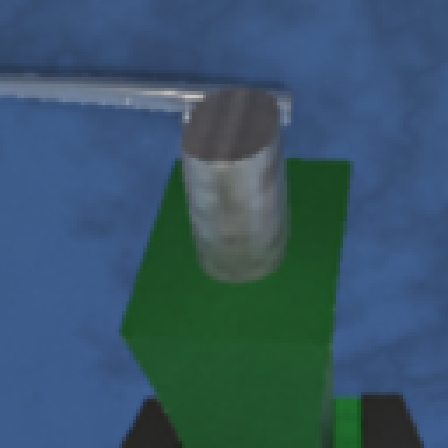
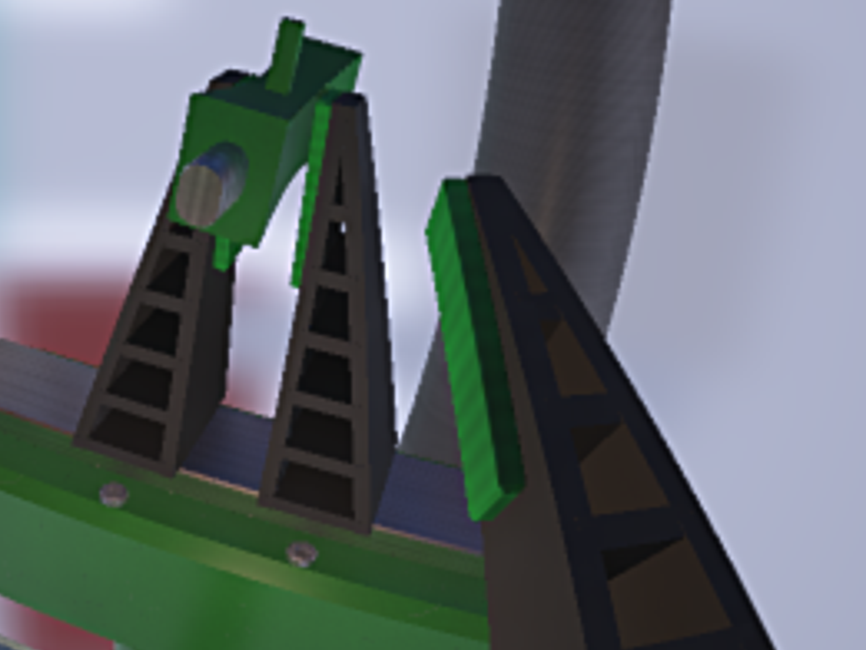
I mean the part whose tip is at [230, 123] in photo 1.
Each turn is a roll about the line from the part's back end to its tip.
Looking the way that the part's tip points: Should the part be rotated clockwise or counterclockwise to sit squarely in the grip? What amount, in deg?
5 degrees clockwise
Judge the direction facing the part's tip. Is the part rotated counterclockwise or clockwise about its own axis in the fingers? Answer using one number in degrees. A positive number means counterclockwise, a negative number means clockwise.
-5
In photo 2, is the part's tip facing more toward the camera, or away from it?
toward
